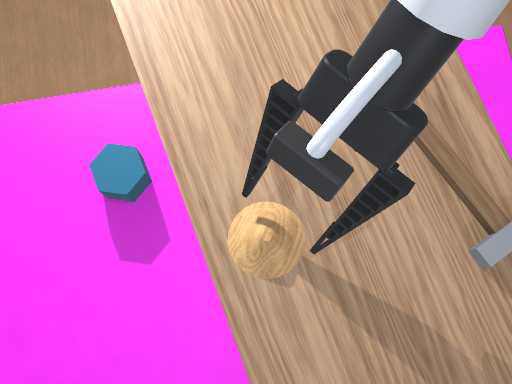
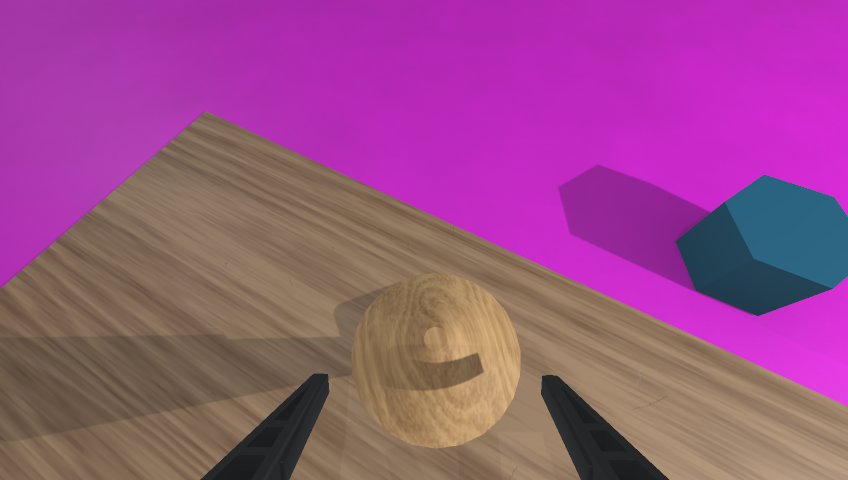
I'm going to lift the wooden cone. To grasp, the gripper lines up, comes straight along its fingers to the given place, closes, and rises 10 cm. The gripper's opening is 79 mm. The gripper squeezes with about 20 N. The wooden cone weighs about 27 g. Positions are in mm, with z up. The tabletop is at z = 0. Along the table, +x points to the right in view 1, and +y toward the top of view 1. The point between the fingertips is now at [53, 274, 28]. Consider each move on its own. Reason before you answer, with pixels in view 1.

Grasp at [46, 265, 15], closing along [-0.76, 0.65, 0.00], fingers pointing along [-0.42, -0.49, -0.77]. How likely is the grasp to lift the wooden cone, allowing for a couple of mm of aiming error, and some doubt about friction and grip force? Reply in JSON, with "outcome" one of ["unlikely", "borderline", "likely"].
Open fingertips: [240, 207] and [302, 259]
Their height above the table: 15 mm
Way in: clear.
The fingers overlap it by 8 mm from their tips.
They meet a corner or a slope.
That's too steep for friction to hold.
Answer: {"outcome": "unlikely"}

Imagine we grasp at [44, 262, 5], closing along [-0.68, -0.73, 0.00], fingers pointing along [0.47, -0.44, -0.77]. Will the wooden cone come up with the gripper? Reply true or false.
Open fingertips: [241, 266] and [295, 209]
Their height above the table: 5 mm
Way in: clear.
The fingers overlap it by 19 mm from their tips.
They meet a corner or a slope.
That's too steep for friction to hold.
Answer: false

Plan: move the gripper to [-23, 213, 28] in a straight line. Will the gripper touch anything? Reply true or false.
Path of the gripper's tip: [279, 222] to [198, 287]
Height above the table: 28 mm to 28 mm
Nothing is in the way.
Answer: false
